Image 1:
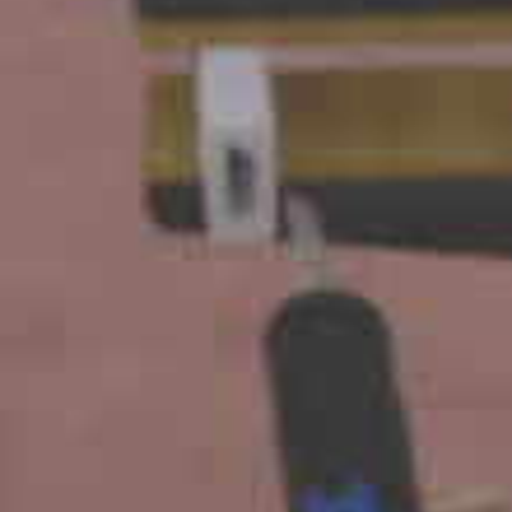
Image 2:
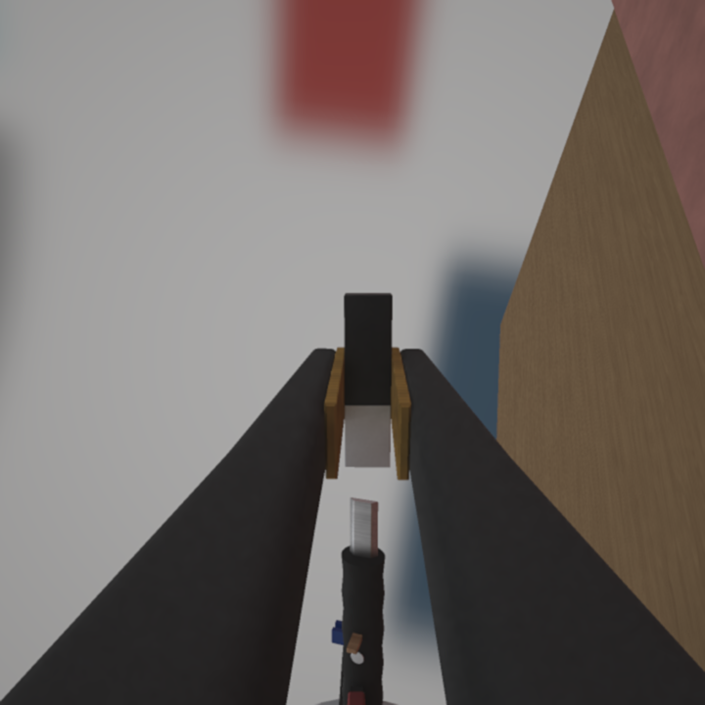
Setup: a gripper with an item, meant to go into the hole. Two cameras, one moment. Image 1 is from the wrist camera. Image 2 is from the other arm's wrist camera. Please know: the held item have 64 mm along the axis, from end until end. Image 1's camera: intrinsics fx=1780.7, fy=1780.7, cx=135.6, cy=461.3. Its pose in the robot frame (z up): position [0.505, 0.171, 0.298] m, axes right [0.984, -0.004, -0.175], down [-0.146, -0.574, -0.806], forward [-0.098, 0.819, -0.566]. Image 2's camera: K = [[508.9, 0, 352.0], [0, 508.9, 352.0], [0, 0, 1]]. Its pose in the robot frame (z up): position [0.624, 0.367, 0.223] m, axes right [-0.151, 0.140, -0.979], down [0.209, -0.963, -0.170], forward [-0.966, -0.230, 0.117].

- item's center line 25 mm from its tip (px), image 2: x=363, y=587

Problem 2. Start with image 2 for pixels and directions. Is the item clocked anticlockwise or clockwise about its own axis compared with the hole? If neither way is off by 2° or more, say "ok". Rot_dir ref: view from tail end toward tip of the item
anticlockwise

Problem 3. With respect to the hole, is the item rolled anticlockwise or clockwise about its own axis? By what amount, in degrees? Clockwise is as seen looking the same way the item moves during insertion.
anticlockwise, 16°
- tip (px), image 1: x=307, y=228

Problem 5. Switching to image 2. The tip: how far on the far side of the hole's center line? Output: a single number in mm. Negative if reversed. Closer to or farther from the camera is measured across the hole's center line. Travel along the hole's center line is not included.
-4.8

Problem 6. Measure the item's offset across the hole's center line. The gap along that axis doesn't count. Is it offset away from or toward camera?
Toward
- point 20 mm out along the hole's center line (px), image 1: x=260, y=333
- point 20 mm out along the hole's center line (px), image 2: x=367, y=532
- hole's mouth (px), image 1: x=241, y=185
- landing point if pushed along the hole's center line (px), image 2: x=363, y=470

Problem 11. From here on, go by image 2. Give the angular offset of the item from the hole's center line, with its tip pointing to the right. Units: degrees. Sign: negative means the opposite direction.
0

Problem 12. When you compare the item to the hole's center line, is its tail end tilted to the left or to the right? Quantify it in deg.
0°
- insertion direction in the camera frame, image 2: [0.00, -0.98, -0.21]
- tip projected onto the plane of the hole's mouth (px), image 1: x=297, y=172
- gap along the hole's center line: 8.1 mm
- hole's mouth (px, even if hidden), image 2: x=367, y=462
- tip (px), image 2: x=363, y=500

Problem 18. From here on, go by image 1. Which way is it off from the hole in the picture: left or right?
Right

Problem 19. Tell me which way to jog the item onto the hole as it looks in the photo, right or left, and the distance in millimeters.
Left, 4.9 millimeters
